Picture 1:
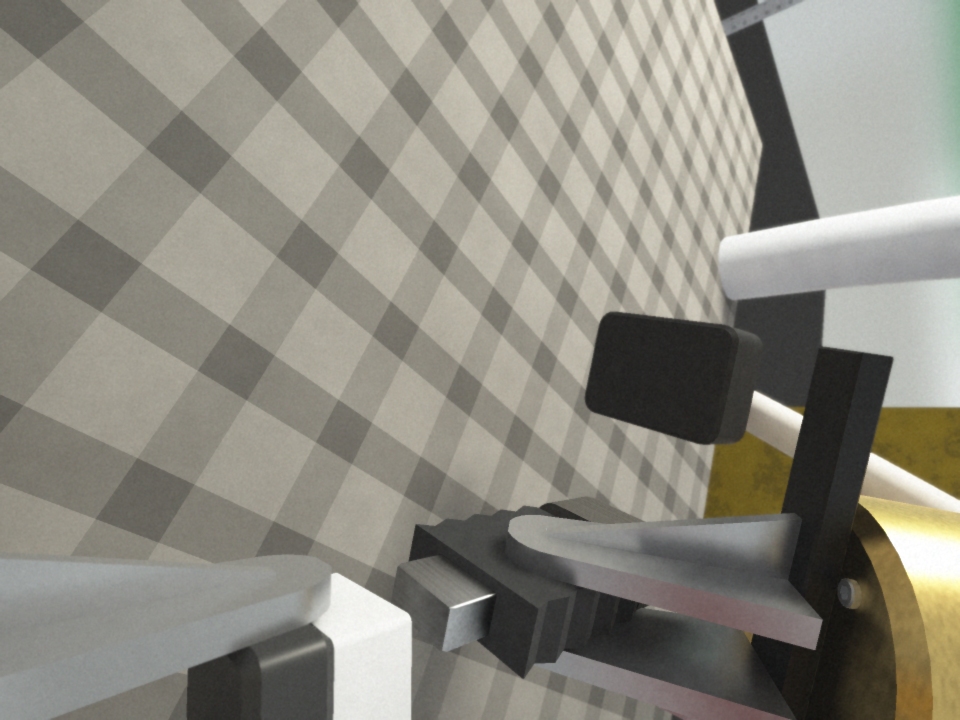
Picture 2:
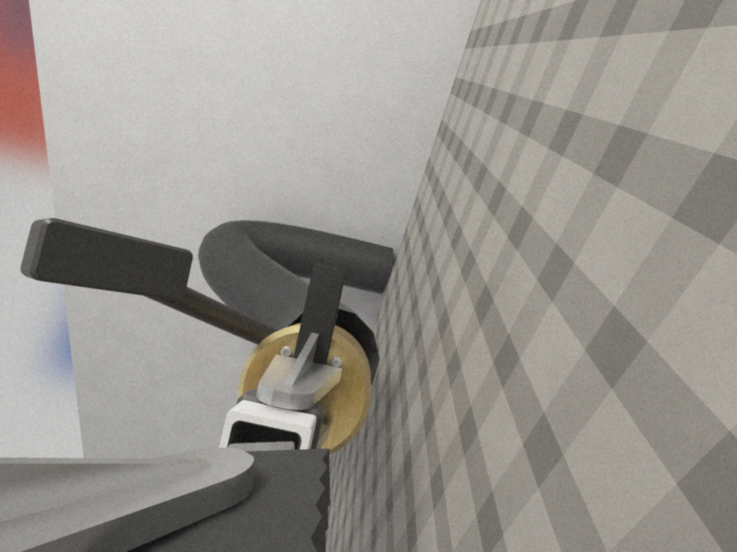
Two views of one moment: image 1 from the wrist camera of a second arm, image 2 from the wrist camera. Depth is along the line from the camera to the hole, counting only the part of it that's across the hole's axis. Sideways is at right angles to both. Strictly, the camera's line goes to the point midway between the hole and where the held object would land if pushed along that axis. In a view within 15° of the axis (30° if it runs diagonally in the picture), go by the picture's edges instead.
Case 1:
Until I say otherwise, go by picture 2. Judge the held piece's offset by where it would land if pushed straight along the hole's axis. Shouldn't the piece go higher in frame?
No

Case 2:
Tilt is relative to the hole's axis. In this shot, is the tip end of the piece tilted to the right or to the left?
It's tilted to the left.

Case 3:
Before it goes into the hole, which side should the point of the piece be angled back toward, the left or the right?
It should be angled back toward the right.

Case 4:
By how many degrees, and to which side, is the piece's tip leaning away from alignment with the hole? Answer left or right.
3 degrees, left

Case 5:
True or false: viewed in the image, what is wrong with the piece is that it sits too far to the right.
True

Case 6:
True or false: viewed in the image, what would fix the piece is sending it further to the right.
False

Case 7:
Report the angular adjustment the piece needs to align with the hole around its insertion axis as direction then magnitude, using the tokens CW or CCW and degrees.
CW 13

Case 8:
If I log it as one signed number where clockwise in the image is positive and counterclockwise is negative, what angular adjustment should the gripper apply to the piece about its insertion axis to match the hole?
13°

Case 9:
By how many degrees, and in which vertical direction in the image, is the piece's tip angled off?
3° up

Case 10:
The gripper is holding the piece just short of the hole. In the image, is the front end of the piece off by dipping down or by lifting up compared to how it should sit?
up

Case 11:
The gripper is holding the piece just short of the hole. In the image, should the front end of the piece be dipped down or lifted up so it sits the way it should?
down
